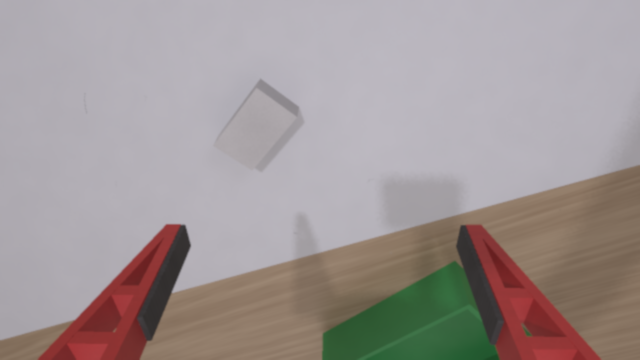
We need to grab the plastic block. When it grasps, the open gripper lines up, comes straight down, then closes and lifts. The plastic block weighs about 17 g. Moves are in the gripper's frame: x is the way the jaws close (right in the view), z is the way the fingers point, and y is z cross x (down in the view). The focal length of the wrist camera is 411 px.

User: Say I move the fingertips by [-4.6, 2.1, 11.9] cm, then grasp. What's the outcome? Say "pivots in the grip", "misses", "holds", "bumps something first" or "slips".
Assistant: holds

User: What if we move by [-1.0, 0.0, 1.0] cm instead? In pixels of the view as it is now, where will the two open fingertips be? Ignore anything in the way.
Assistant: [169, 215] and [421, 215]

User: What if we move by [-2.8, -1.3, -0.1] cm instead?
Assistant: [90, 204] and [371, 204]

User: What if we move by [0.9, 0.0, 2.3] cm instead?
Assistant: [232, 193] and [468, 192]

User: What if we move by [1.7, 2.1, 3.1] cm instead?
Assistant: [261, 224] and [472, 224]

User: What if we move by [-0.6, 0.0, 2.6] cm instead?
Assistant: [193, 188] and [424, 188]

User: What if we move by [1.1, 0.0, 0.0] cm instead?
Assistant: [221, 235] and [492, 235]

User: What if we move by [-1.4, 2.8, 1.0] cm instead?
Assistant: [173, 273] and [400, 274]
